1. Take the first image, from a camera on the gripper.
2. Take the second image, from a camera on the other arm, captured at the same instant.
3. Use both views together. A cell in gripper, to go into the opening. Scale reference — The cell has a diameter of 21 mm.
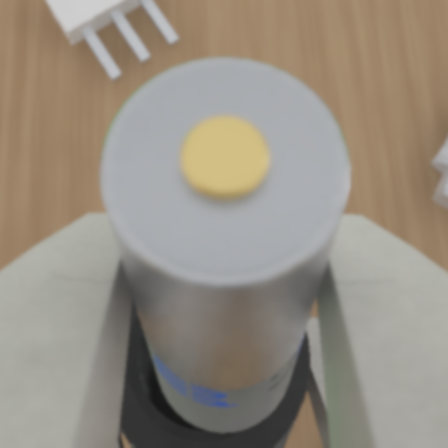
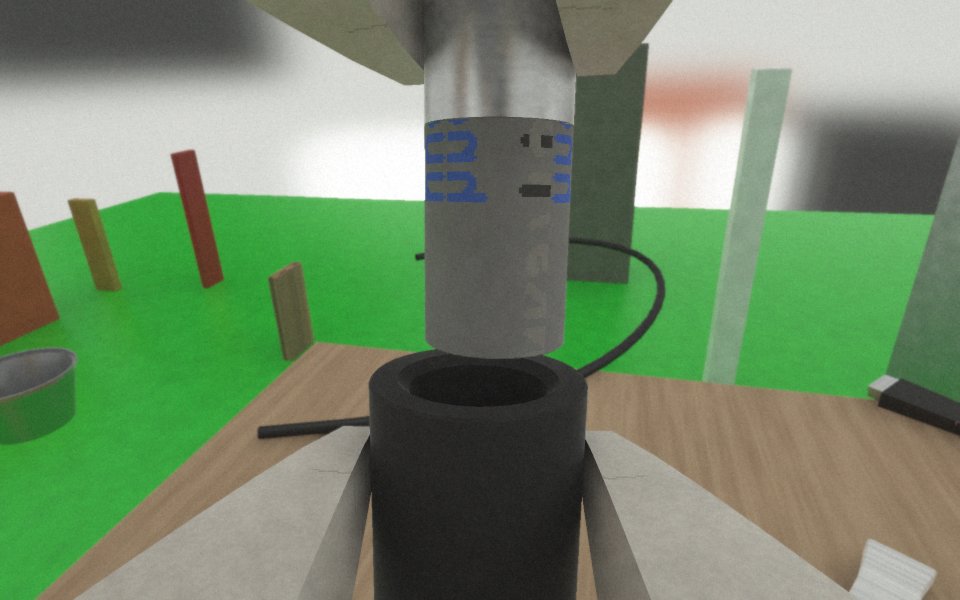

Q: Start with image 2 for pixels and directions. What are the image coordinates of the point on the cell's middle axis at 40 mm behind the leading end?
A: [499, 61]

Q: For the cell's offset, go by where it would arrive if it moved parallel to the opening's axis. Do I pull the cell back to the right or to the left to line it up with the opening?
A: left

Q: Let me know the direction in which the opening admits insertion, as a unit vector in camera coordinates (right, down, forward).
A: [-0.01, 0.98, 0.19]

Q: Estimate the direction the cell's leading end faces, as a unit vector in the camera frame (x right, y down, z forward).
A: [-0.01, 0.98, 0.19]

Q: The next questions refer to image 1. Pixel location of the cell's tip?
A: [224, 357]

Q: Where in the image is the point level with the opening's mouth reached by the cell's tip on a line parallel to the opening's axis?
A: [224, 367]

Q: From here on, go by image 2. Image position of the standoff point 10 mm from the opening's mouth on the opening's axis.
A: [479, 315]

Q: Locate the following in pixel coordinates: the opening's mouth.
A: [478, 376]

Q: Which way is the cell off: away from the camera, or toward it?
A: toward

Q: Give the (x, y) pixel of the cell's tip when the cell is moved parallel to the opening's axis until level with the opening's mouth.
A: [493, 382]

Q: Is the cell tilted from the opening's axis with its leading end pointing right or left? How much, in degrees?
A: 0.0 deg

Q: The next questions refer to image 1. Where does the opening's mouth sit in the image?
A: [205, 353]

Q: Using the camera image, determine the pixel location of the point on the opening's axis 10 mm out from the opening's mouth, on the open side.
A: [203, 337]

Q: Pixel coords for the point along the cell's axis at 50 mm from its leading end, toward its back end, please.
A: [224, 244]

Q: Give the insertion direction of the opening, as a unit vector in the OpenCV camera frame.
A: [0.01, 0.58, 0.81]

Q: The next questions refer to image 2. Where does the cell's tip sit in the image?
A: [493, 340]
